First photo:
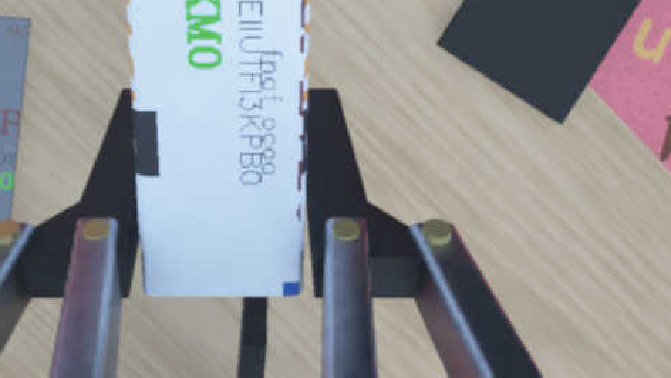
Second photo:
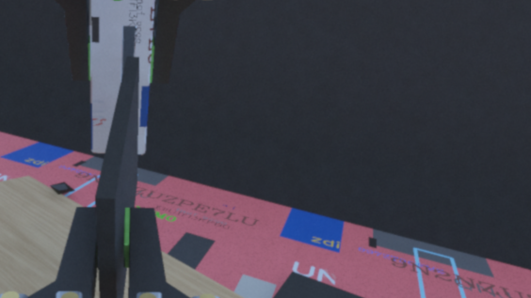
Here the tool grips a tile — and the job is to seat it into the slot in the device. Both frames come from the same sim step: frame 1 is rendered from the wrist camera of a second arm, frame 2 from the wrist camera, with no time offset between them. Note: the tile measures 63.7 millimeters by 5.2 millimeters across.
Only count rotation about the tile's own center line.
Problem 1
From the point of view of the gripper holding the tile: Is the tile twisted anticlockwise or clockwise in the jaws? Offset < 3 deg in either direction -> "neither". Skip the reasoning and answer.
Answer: neither
